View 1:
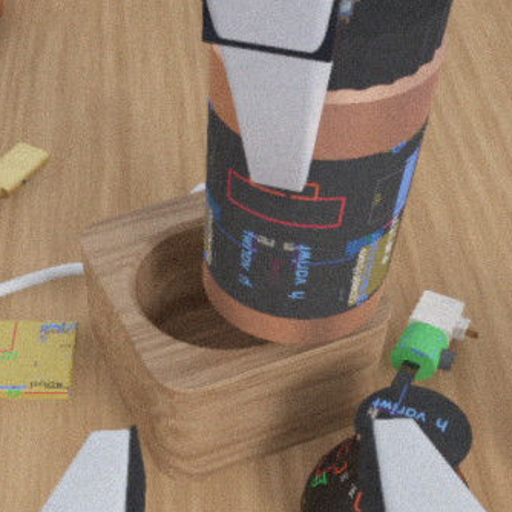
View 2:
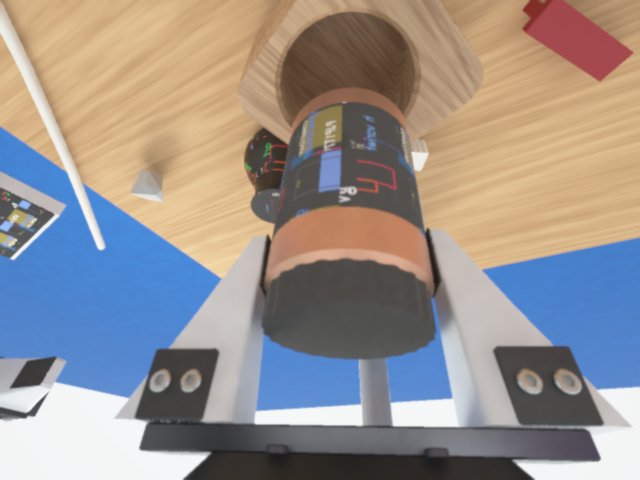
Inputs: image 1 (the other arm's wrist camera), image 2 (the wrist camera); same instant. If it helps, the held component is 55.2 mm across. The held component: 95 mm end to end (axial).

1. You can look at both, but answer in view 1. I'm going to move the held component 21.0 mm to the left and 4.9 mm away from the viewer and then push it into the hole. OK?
Not yet. Swing the held component's rear end 3° away from the viewer, pivoting on its leading end. Then make that move, and guide it straight in.
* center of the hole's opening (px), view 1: (225, 278)
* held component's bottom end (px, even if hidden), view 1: (291, 280)
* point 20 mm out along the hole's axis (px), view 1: (226, 228)
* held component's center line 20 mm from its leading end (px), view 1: (298, 231)
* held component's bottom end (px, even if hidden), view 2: (348, 141)
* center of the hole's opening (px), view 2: (346, 92)
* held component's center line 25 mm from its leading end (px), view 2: (347, 177)
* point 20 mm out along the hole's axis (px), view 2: (348, 117)
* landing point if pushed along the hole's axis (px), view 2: (347, 134)
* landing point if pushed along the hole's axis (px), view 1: (290, 292)
